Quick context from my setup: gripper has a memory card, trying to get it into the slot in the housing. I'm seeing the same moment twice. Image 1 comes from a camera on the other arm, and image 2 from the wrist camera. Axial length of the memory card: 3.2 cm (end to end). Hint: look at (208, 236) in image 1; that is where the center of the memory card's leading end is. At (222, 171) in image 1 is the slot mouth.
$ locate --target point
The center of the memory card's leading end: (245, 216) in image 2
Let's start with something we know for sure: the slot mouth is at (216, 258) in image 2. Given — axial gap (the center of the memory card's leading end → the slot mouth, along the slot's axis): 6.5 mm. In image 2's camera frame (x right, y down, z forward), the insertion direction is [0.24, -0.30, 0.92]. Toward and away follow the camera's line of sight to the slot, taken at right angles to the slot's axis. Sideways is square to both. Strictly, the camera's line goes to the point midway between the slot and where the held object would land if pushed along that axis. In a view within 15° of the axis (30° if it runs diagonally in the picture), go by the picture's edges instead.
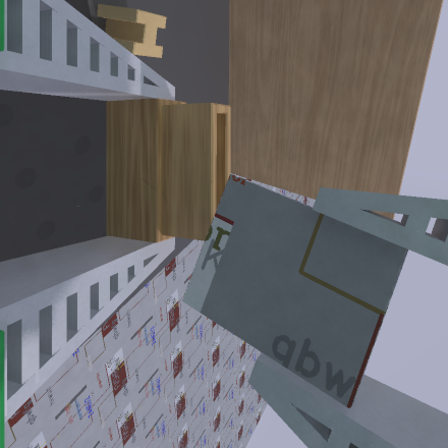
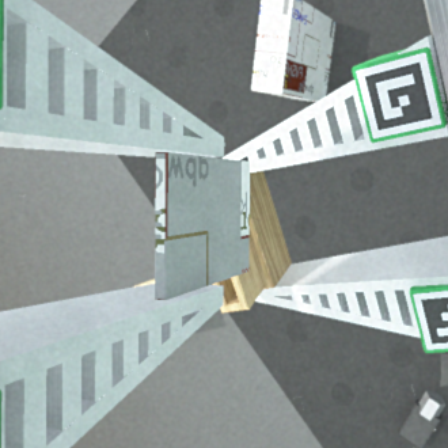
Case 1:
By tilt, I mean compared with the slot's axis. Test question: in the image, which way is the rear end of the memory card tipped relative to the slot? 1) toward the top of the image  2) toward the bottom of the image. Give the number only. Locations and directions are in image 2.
1
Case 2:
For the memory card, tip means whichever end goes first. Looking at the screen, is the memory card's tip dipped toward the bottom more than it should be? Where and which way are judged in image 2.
Yes
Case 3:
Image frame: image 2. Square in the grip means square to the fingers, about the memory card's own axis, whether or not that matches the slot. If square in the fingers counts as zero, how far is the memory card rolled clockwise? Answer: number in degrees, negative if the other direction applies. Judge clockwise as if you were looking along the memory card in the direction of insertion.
0
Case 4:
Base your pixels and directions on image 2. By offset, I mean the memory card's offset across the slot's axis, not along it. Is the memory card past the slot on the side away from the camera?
No
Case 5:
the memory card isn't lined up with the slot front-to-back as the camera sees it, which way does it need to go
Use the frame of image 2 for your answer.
back, away from the camera
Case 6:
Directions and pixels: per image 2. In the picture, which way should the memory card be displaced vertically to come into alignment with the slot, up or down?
Down
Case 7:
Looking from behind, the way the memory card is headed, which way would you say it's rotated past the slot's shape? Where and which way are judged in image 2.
Clockwise.
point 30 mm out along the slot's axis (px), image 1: (358, 176)
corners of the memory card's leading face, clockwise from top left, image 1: (229, 173), (235, 175), (188, 298), (181, 300)
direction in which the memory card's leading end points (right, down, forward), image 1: [-0.84, -0.30, 0.46]
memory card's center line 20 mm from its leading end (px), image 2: (198, 221)
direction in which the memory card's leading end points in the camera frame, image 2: [0.29, 0.00, 0.96]
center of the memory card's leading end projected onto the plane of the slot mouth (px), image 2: (256, 206)
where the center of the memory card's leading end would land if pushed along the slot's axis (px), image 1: (180, 232)
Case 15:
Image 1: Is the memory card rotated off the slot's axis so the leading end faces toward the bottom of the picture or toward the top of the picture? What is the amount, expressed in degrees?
17° up
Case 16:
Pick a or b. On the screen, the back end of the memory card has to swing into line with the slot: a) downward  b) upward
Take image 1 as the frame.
b
